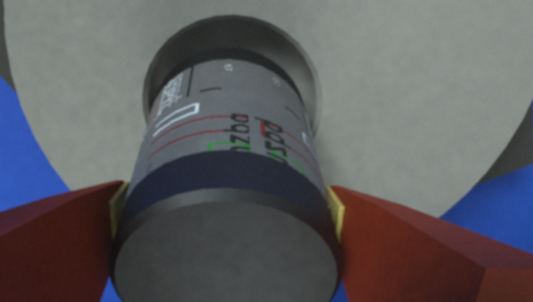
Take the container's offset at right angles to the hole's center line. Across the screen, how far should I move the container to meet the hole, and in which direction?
1.5 mm to the right
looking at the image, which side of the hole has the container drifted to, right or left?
left
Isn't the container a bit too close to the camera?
No
